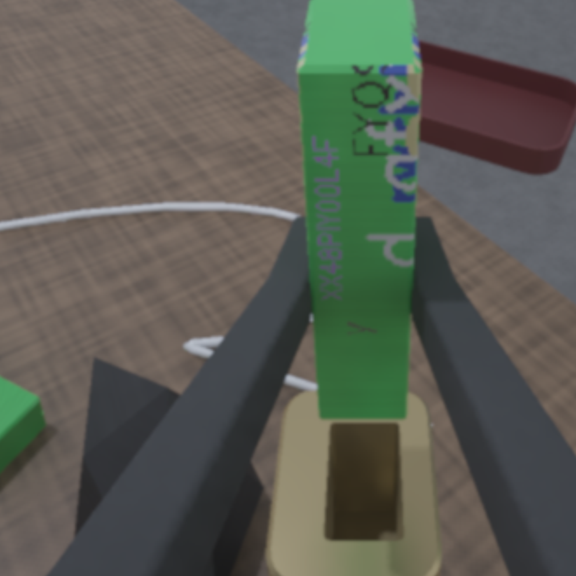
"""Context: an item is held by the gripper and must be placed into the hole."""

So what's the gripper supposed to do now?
It's lined up and straight, so guide it straight in.

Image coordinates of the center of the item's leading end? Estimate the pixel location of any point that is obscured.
(363, 361)

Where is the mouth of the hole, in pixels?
(364, 477)

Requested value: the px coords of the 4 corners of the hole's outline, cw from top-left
(329, 422), (399, 422), (404, 540), (323, 540)

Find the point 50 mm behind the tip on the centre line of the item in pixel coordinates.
(361, 168)

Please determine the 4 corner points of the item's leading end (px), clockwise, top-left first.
(330, 313), (397, 313), (402, 418), (323, 418)

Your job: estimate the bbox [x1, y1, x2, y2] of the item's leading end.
[323, 313, 402, 418]

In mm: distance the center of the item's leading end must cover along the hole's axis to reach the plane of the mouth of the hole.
41.3 mm

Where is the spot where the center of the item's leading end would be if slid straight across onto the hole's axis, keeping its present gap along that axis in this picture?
(363, 361)

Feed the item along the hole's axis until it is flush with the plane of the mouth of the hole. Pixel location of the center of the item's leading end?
(364, 477)

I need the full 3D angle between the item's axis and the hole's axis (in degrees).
0°
